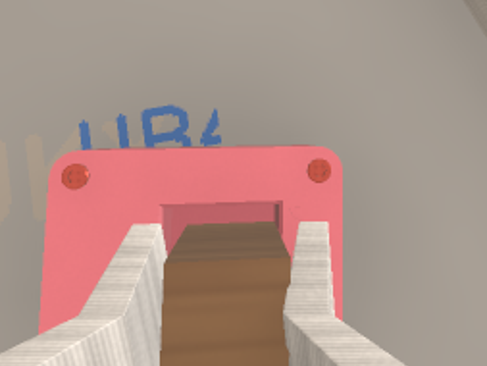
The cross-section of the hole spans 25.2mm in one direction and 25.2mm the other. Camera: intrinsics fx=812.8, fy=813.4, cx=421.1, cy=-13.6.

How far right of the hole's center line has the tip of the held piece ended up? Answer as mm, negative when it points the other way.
2.2

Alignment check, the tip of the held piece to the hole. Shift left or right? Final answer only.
Left

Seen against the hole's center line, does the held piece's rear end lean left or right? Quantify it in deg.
0°

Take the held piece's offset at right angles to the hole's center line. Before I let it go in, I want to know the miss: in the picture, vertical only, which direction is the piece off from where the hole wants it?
Up

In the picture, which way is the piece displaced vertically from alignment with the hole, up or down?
Up
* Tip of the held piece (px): (229, 267)
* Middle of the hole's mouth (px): (220, 265)
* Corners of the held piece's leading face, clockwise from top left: (187, 224), (273, 221), (272, 309), (183, 315)
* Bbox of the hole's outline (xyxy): [157, 204, 279, 330]
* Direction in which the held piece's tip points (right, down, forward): [-0.22, 0.18, 0.96]
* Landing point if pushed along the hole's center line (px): (230, 261)
